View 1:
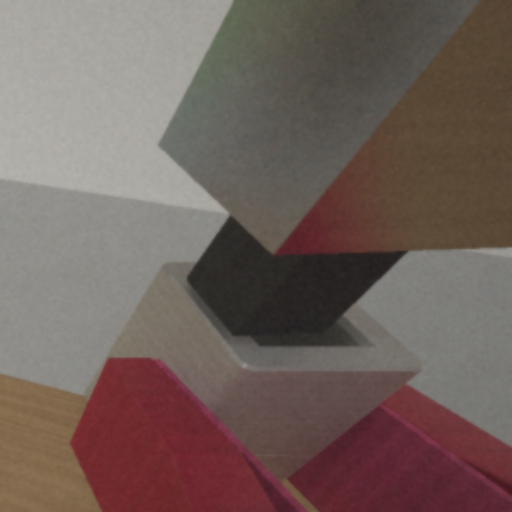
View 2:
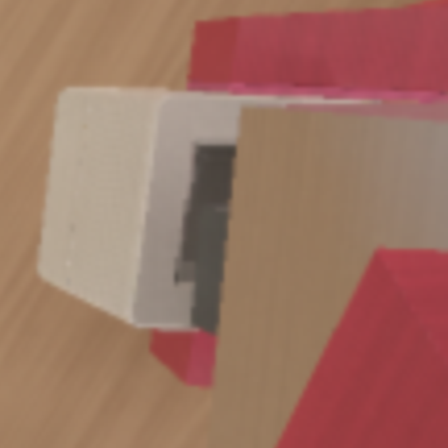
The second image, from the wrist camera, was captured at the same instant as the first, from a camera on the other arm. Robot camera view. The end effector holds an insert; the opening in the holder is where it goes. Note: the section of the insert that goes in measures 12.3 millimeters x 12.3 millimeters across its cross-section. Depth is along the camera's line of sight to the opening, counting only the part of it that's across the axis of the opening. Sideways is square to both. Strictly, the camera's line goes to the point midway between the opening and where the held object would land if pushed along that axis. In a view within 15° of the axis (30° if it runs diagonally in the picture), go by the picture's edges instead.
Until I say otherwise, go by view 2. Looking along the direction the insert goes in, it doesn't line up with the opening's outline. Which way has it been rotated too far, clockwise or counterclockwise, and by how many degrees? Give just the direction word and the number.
counterclockwise 3
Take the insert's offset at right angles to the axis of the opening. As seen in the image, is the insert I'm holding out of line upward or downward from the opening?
downward
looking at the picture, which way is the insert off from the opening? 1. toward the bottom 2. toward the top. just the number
1
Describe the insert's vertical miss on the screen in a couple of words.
Too far down
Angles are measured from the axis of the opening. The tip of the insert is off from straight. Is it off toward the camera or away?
toward
